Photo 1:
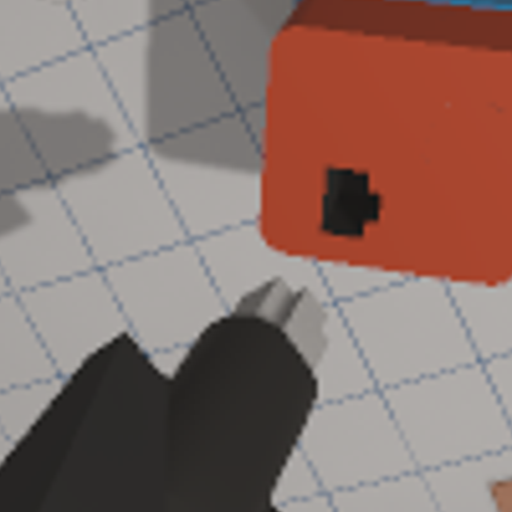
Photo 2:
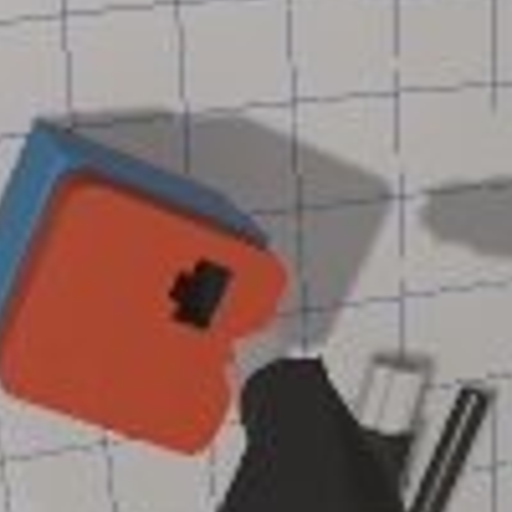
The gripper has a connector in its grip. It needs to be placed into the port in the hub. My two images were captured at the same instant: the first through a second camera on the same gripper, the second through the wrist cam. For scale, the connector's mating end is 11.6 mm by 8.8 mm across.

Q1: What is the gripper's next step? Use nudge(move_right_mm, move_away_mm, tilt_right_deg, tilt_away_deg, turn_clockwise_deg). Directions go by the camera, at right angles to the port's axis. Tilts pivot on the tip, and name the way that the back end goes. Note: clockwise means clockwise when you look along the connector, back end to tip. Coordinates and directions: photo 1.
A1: nudge(0.9, 0.2, 2, 5, 42)
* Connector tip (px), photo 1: (286, 318)
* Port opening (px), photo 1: (344, 203)
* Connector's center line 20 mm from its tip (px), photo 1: (245, 390)
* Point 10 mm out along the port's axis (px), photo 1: (331, 233)
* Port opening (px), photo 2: (202, 294)
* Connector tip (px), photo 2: (261, 366)
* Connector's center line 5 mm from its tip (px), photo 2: (269, 380)
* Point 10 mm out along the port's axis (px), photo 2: (216, 312)
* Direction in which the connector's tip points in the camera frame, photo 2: [-0.31, -0.47, 0.83]
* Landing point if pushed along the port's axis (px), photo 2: (205, 298)
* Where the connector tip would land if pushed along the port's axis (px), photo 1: (340, 200)
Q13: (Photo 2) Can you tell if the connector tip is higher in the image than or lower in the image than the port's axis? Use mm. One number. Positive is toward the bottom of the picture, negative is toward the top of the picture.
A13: 0.8
